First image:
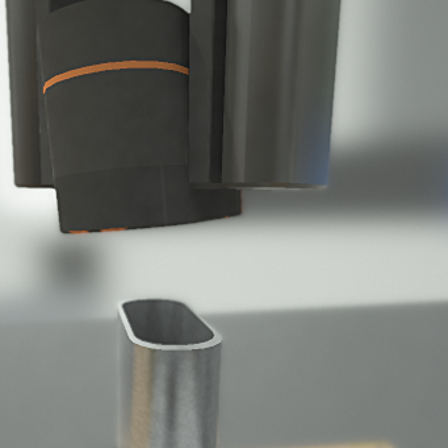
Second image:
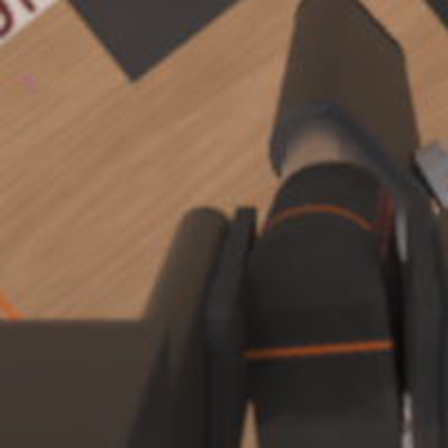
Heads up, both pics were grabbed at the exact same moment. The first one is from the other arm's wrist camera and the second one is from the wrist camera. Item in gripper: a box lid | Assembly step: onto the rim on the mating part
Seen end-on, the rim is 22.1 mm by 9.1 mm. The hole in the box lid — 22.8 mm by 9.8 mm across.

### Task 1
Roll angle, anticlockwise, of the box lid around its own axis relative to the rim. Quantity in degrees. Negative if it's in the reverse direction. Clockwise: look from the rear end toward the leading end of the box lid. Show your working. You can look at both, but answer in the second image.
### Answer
Across its leading end, its midline runs from (278,284) to (403,274)
Matched to the rim, that would run from (294,320) to (386,239)
So it's rolled about 36° clockwise
=> -36
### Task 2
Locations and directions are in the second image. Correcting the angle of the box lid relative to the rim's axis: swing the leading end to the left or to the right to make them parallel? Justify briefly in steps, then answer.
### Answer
Leading end at (340,279)
10 mm back along its center line: (330,325)
If it were straight, that would be at (339,324)
The difference has a component of 9.7 px to the left
At about 9.75 px/mm, that's 9.7 / 9.75 = 1.0 mm
Its rear end leans asin(1.0 / 10) = 6° that way, so its leading end points to the right
=> left
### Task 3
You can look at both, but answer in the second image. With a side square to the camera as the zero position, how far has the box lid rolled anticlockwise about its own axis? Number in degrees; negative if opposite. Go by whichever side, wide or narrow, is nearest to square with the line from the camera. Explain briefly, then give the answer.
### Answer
Across its leading end, its midline runs from (278,284) to (403,274)
Square to the camera, that would run from (279,263) to (402,296)
So it's rolled about 19° anticlockwise
=> 19
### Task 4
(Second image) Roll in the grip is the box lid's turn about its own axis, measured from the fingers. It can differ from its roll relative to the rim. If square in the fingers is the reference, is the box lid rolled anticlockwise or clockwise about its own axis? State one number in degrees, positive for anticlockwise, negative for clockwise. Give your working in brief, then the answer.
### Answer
Across its leading end, its midline runs from (278,284) to (403,274)
Square in the fingers, that would run from (278,277) to (403,282)
So it's rolled about 7° anticlockwise
=> 7
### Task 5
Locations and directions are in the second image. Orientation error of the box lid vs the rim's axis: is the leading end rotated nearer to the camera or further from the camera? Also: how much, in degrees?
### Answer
nearer, 1 degree
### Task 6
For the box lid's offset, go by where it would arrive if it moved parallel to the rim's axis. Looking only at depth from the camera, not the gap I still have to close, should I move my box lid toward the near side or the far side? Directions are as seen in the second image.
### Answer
Toward the far side.
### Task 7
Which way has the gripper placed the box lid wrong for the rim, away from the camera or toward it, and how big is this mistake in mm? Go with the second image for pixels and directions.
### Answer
Toward the camera, 1.5 mm.
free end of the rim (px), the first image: (162,317)
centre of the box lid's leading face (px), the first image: (161,224)
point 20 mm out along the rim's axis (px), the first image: (165,129)
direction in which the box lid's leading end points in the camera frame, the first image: [0.08, 0.98, 0.16]
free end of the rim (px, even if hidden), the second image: (352,253)
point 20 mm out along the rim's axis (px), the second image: (352,338)
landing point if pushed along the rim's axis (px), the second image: (341,240)
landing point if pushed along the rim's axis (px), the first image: (160,313)
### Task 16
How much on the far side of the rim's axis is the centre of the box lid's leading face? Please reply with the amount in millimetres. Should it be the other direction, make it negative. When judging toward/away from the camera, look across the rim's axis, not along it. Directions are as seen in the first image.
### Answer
2.0
